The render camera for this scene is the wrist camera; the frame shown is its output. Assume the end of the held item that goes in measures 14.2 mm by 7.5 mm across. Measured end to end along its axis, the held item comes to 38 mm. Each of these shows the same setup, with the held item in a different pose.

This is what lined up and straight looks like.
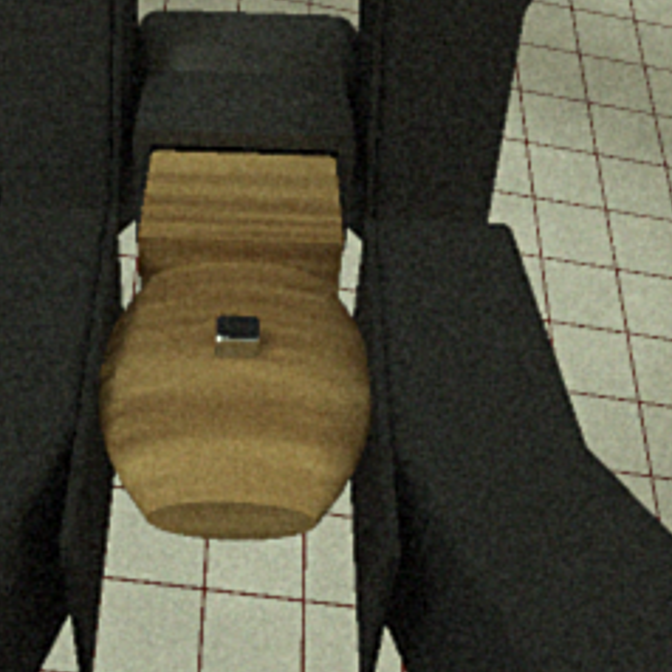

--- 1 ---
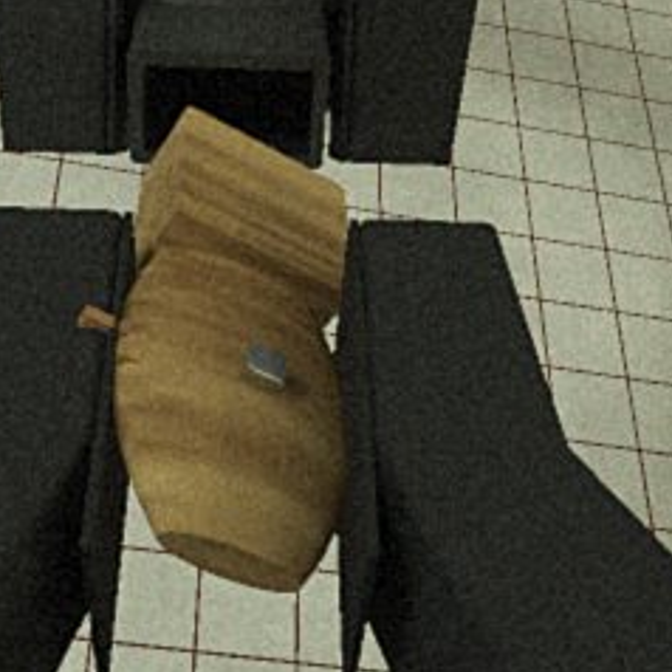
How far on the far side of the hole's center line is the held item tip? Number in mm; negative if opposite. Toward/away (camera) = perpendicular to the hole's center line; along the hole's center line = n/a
0

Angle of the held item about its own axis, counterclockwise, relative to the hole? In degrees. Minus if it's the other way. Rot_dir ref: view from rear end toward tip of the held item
-29

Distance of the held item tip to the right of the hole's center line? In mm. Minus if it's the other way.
2

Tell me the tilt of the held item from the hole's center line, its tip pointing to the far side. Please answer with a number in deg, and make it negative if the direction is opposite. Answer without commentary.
-7

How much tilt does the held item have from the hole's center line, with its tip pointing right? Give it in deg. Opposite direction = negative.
0

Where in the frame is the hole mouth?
[227, 112]

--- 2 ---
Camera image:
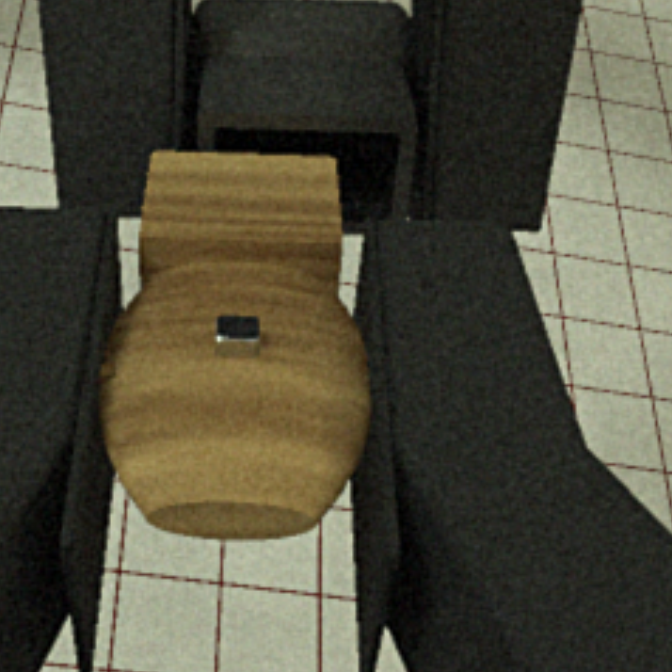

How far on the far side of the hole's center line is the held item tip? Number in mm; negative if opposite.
1

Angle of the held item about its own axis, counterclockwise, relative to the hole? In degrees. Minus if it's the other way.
0

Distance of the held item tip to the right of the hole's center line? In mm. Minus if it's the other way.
-5

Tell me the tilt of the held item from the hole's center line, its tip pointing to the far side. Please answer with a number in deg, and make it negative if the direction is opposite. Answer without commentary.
0

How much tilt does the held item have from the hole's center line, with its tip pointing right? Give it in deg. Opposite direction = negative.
0

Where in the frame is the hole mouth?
[304, 176]

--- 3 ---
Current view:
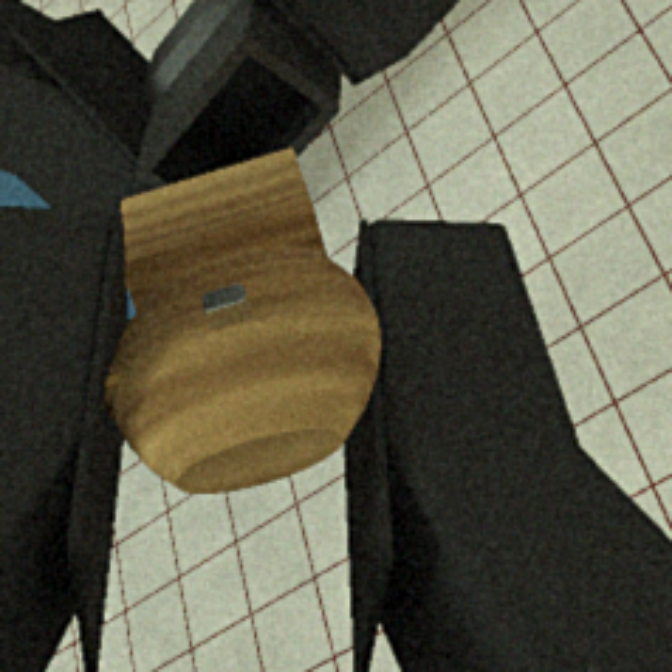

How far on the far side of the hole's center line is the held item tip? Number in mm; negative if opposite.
0

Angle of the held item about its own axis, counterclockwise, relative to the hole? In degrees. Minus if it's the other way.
-36

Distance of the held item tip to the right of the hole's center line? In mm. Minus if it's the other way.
0

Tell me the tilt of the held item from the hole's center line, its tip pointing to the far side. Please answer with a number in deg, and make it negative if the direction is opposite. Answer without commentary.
14

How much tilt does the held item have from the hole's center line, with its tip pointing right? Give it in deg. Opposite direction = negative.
-7

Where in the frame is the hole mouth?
[234, 141]

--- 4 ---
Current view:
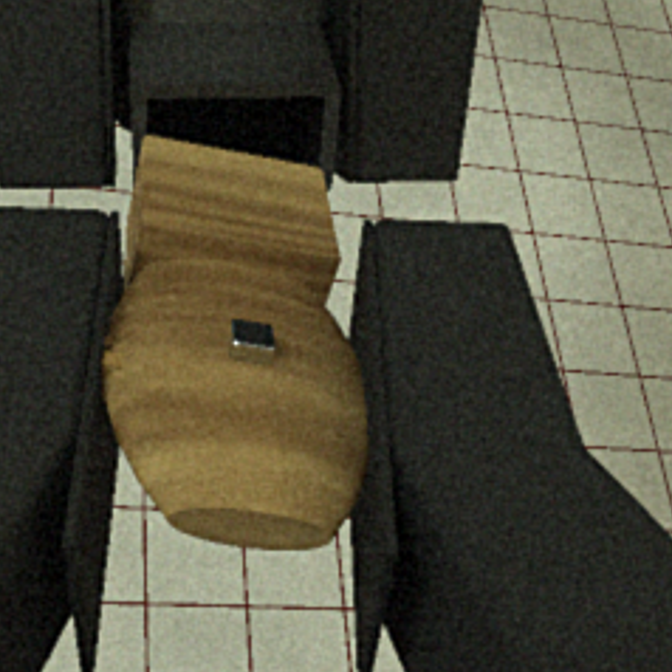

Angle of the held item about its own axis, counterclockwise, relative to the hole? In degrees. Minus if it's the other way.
-12

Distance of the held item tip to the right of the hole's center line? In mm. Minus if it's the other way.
-2

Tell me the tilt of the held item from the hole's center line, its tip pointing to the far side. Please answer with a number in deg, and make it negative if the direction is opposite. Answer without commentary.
3

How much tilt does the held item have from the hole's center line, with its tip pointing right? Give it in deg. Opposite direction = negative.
2

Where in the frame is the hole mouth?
[234, 140]

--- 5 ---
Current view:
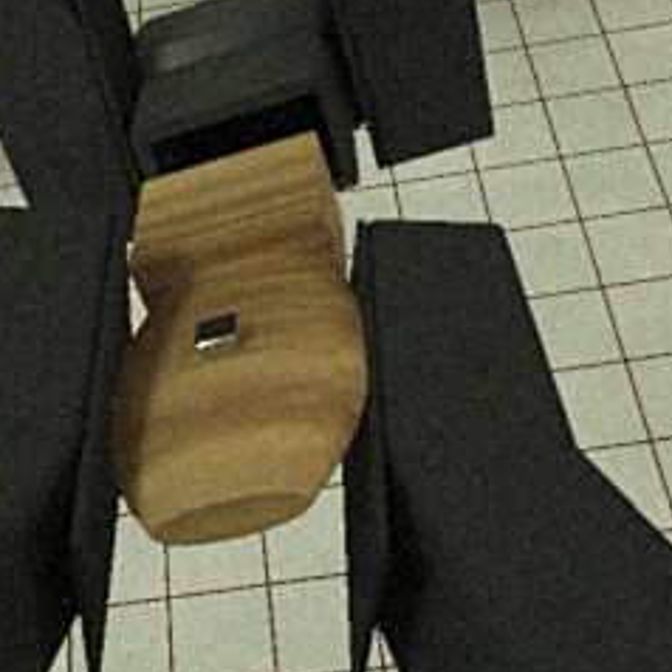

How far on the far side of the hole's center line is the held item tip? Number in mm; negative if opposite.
0

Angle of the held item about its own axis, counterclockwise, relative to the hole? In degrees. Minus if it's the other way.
0

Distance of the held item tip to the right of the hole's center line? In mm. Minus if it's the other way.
0

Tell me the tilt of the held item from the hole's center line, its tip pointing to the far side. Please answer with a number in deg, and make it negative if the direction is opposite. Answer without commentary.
0

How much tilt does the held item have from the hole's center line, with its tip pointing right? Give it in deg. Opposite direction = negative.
0

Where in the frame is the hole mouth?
[246, 159]
